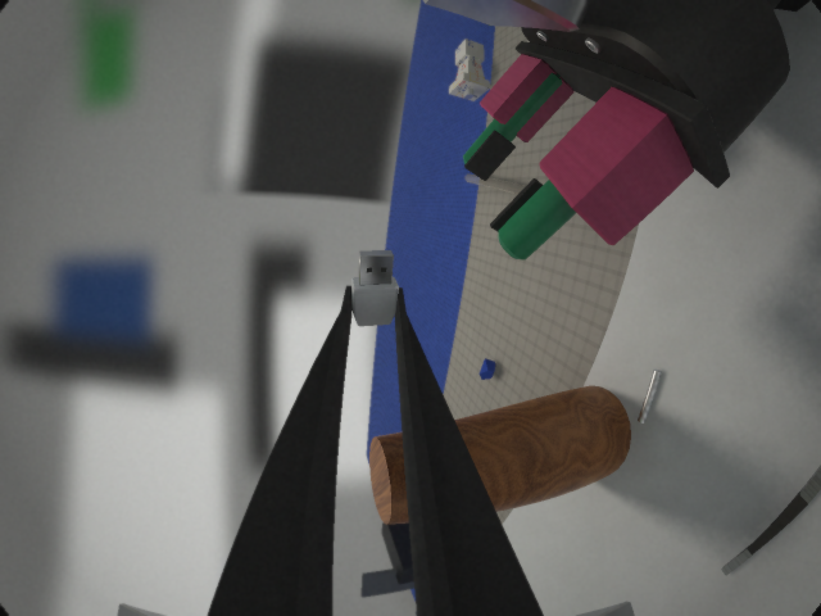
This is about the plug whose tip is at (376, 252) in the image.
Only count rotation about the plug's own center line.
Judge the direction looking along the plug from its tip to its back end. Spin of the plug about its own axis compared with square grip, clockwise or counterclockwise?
counterclockwise
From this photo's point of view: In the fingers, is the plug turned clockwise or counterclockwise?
counterclockwise
